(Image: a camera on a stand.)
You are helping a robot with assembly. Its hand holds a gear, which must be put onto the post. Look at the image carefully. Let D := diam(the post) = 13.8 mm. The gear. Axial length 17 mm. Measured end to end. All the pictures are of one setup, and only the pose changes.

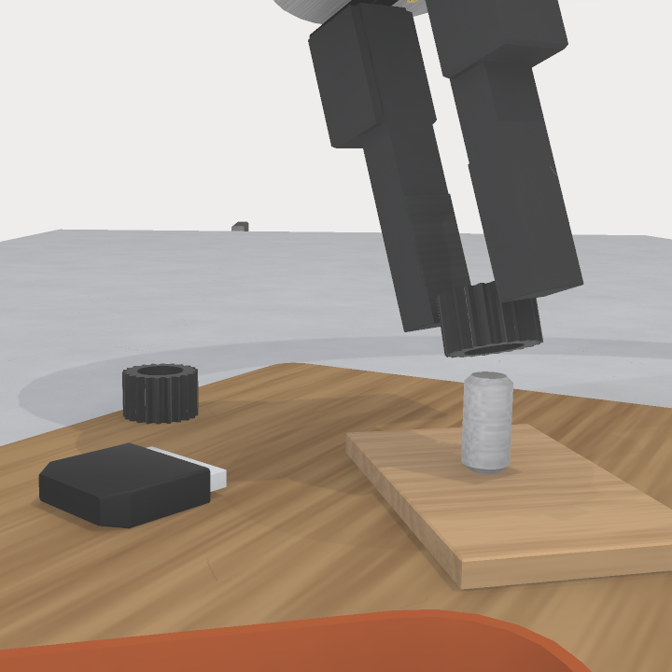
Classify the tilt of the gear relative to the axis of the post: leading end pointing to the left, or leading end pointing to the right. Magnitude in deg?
10.9 degrees right

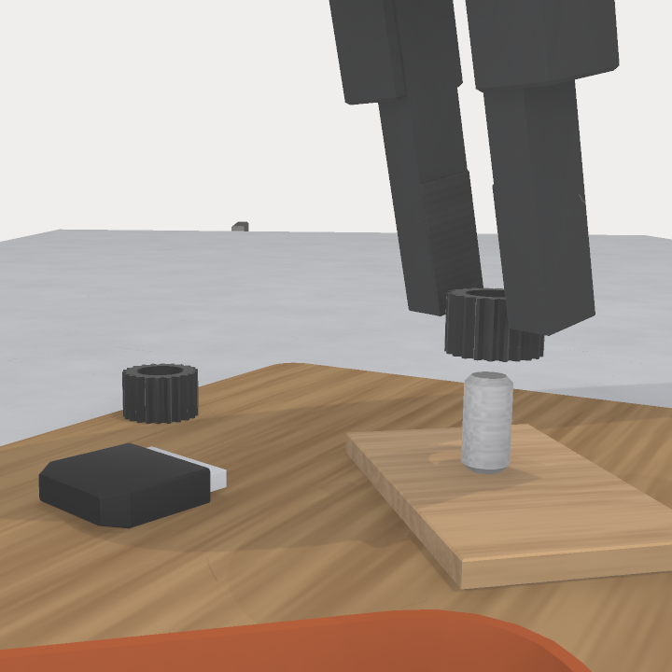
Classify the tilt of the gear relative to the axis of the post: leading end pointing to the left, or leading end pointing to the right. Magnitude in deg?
0.2 degrees left

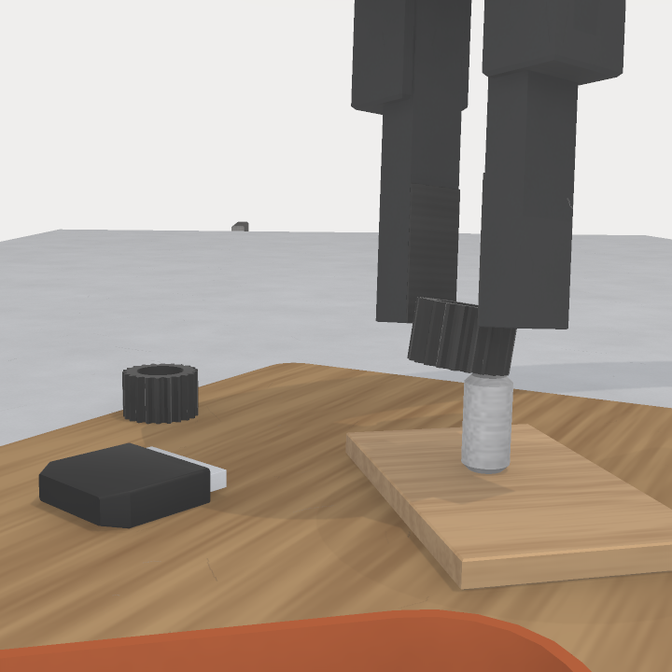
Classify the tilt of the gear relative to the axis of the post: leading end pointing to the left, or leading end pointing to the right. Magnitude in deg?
7.1 degrees left
